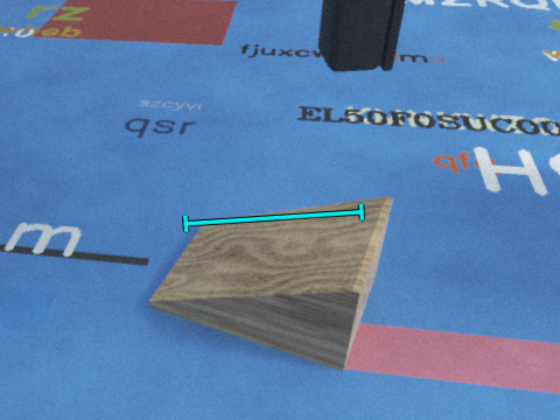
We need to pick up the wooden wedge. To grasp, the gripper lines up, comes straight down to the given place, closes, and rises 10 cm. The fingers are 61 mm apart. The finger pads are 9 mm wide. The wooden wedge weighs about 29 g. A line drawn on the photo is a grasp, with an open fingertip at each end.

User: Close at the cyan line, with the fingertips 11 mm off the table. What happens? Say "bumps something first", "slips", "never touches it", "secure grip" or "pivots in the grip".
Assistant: slips
